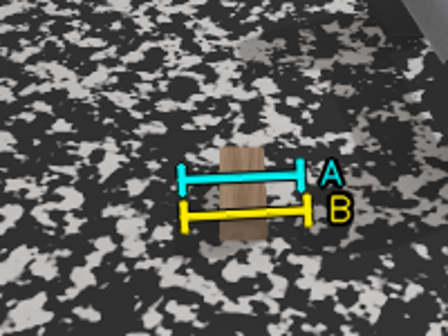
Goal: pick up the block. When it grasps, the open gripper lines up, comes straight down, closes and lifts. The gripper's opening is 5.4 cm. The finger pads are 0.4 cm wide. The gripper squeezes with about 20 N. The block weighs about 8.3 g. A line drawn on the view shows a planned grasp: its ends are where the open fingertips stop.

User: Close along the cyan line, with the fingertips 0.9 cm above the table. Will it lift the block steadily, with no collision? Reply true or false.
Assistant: true
